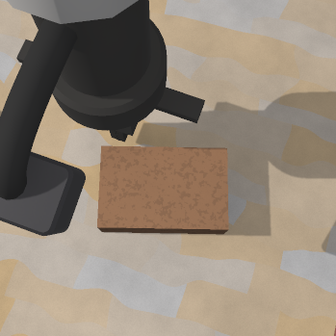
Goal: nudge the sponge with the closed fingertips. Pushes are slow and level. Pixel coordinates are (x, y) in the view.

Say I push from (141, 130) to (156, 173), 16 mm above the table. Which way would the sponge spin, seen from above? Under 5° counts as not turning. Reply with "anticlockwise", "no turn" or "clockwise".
no turn

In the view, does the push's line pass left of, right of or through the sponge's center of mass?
Through it

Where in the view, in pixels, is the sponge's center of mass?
(163, 190)

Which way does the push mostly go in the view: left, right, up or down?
down
